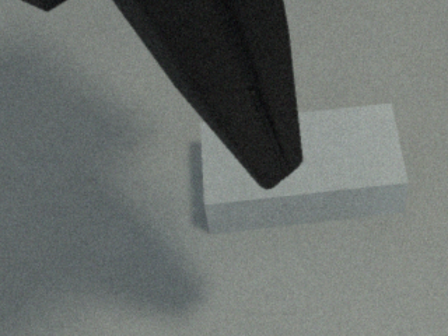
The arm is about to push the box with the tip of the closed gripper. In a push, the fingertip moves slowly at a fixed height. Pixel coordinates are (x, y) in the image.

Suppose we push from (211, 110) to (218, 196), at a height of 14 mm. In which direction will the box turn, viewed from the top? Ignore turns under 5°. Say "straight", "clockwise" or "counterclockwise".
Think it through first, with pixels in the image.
In the image, it goes mostly down.
The center of mass is at (302, 167).
The push's line passes left of the center of mass.
Pushing down, left of the center of mass, turns it counterclockwise.
Answer: counterclockwise
